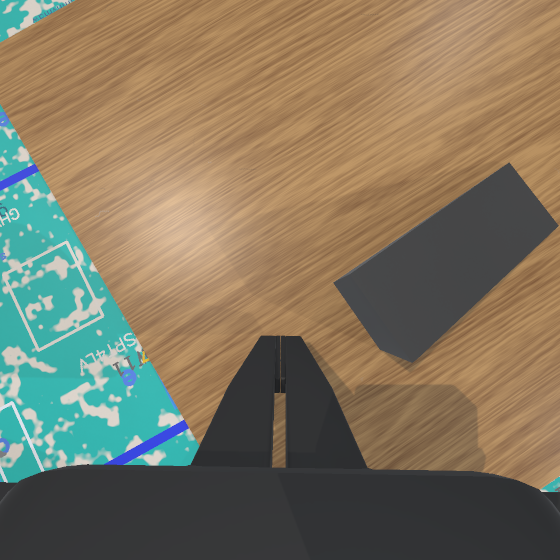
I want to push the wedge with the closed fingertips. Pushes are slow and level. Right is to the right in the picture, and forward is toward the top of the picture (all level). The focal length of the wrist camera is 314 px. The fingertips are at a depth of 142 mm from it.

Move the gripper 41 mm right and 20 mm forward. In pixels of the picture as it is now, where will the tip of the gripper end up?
[370, 298]

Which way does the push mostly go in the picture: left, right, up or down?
right

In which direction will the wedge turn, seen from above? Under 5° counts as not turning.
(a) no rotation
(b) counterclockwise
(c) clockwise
a
